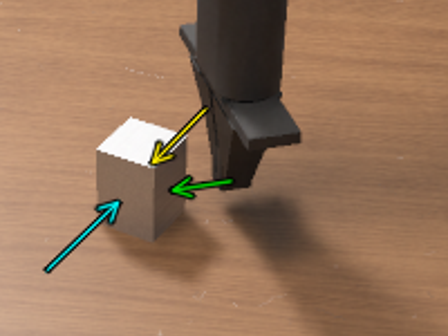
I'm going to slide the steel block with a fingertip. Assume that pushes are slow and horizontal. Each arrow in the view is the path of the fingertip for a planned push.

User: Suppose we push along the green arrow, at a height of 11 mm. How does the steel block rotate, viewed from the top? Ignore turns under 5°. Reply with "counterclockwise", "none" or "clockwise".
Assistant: none
